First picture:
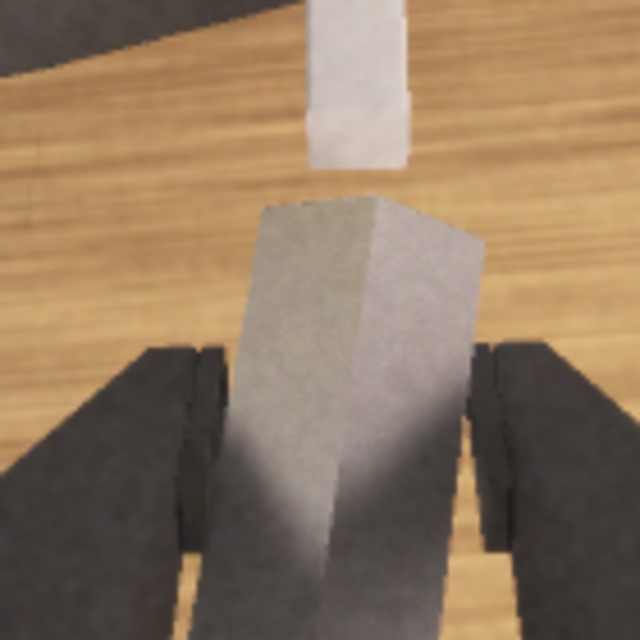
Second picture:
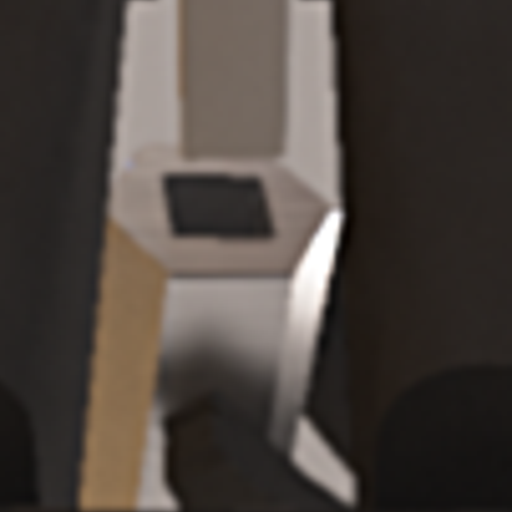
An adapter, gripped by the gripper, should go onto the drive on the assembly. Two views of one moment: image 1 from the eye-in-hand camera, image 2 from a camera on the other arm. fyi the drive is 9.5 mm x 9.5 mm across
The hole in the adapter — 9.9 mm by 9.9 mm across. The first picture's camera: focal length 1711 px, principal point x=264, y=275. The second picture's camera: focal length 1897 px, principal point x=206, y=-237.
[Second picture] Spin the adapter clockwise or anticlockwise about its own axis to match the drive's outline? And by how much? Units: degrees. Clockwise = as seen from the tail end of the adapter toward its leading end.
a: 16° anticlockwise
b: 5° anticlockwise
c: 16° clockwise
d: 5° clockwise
b
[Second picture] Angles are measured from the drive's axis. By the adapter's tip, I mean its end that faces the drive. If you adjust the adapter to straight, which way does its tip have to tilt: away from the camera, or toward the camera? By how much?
Toward the camera, 9 degrees
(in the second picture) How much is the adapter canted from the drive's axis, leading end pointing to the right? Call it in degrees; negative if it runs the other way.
7
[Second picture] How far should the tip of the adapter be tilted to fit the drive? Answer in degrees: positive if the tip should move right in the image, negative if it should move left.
-7°
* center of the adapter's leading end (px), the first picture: x=369, y=248
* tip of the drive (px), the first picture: x=358, y=139
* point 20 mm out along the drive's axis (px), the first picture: x=360, y=322
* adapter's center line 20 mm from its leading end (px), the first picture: x=339, y=453
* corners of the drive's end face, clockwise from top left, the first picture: x=305, y=110, x=408, y=108, x=407, y=167, x=309, y=169
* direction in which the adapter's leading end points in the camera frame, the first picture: [0.15, -0.90, 0.40]
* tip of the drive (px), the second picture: x=232, y=122
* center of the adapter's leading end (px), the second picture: x=217, y=205
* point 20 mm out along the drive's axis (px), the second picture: x=232, y=277
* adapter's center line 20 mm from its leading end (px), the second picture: x=193, y=372
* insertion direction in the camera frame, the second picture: [-0.01, -0.84, -0.54]
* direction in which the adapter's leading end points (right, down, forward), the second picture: [0.12, -0.91, -0.40]
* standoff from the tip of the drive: 11.3 mm
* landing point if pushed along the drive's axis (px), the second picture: x=216, y=115
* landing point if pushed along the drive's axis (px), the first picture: x=367, y=148
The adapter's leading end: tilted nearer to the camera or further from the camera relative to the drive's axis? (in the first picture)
nearer
